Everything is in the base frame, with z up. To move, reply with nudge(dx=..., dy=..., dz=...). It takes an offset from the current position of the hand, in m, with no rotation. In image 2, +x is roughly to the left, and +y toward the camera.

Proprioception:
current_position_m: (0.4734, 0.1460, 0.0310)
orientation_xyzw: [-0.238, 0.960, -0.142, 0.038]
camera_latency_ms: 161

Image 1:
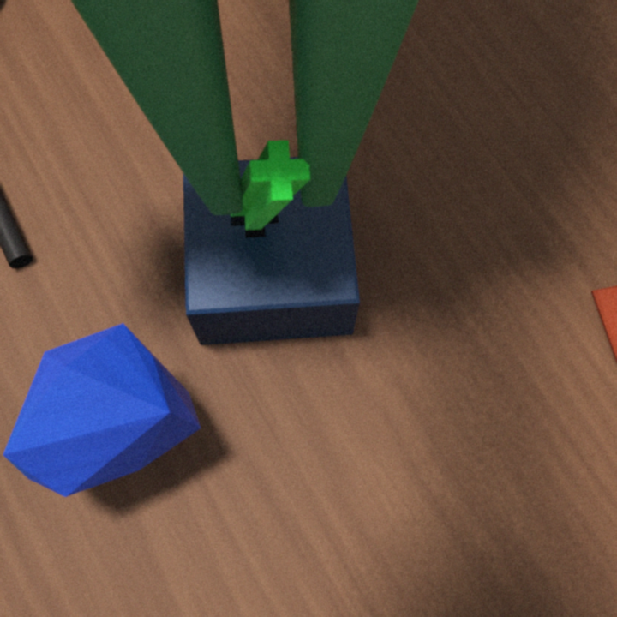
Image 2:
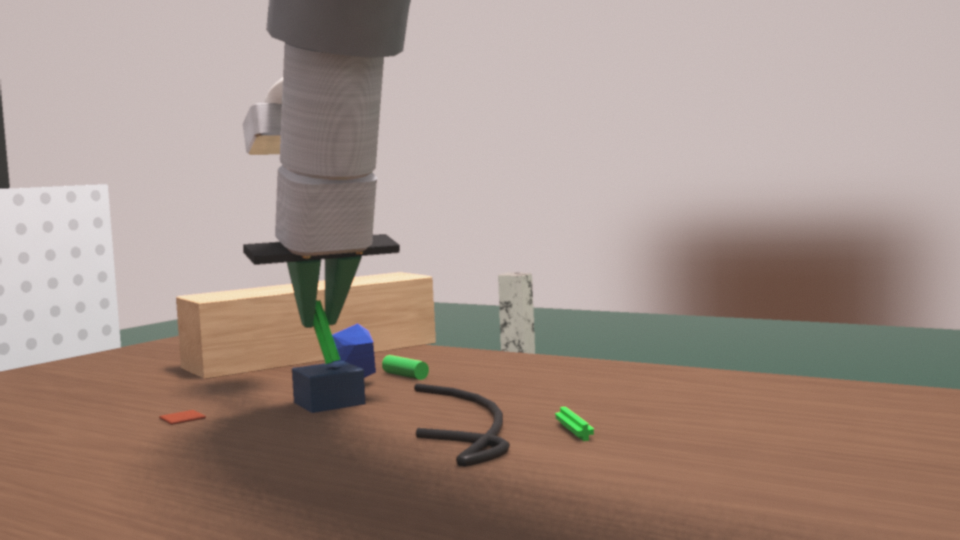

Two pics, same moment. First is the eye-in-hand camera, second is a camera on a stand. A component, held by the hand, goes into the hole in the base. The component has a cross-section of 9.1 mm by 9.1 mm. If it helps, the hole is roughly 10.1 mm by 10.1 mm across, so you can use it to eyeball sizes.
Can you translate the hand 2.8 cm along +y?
nudge(dx=0.0000, dy=0.0280, dz=0.0000)
